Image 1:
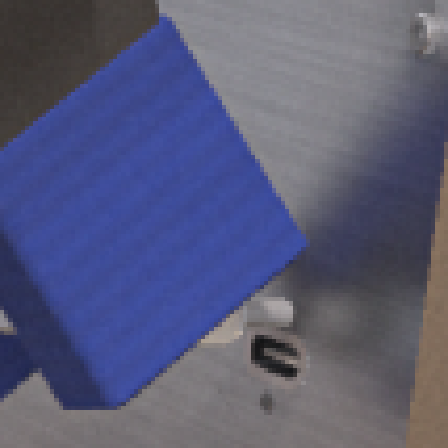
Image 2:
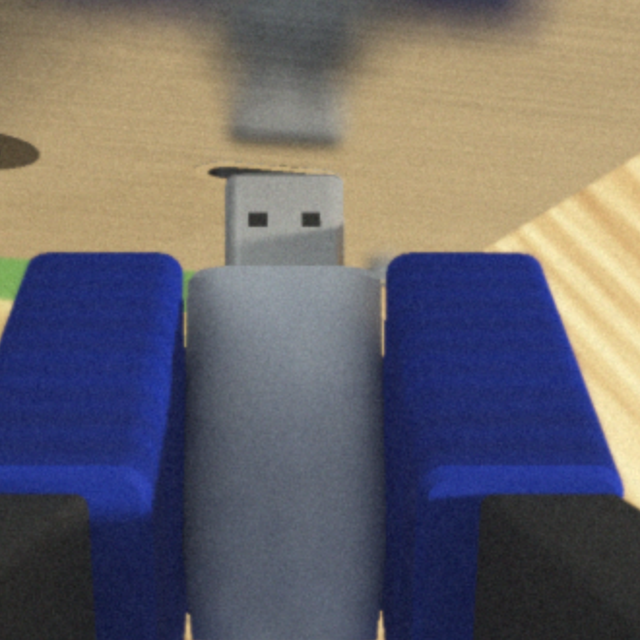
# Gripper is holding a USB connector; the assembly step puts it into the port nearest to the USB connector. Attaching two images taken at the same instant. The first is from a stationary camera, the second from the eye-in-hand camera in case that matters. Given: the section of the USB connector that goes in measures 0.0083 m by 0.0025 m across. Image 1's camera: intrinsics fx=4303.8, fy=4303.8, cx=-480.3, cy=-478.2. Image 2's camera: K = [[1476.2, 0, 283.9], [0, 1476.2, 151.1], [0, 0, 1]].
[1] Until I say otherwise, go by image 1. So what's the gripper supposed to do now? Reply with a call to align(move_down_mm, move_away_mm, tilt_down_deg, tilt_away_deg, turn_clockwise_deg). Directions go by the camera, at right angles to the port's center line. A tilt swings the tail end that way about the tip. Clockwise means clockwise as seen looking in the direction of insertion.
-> align(4.0, 0.9, 0, 1, 13)

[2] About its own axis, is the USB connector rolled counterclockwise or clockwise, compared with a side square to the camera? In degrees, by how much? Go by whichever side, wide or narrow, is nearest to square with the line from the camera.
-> 4.0° counterclockwise
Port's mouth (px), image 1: (275,356)
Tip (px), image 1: (271,314)
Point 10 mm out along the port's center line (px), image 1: (186,349)
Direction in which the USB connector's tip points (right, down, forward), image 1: [0.91, 0.13, 0.39]
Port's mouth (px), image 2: (268,175)
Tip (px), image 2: (284,177)
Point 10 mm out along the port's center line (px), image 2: (265,310)
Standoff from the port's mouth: 1.3 mm
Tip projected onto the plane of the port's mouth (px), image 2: (284,160)
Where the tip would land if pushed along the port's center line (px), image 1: (282,315)
